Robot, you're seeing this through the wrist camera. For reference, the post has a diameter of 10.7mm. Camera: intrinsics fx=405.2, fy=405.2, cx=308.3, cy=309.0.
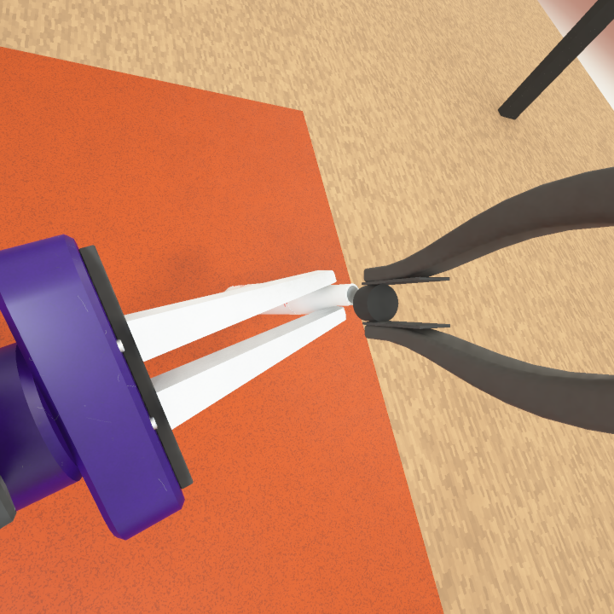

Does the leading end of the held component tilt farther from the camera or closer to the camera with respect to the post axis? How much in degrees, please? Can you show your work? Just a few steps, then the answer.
If it were straight, the held component would be seen about 50° from end-on
It's seen about 34° from end-on
Its tail end leans 50 - 34 = 16° closer to the camera, so its leading end points farther from the camera
=> farther, 16°
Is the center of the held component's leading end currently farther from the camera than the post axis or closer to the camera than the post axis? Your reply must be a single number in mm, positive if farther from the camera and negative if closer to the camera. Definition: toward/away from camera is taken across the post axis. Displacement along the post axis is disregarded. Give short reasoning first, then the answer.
Leading end at [367, 303], post at [353, 294]
Gap along the axis ≈ 10.4 mm
Pushed straight on, it lands at [351, 303]
Its miss has a component of 2.0 px closer to the camera
Scale that way ≈ 1.38 px/mm
Offset = 2.0 / 1.38 = 1.4 mm
=> -1.4
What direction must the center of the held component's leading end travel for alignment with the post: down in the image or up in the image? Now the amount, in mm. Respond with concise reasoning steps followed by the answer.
Leading end at [367, 303], post at [353, 294]
Gap along the axis ≈ 10.4 mm
Pushed straight on, it lands at [351, 303]
Its miss has a component of 9.1 px down in the image
Scale that way ≈ 2.04 px/mm
Offset = 9.1 / 2.04 = 4.5 mm
=> up, 4.5 mm
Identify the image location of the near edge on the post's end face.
[345, 294]
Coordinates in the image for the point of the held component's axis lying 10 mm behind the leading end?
[380, 303]
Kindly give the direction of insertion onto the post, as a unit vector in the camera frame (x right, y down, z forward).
[-0.66, 0.01, 0.75]
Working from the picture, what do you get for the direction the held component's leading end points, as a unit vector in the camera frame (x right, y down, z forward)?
[-0.43, -0.01, 0.90]
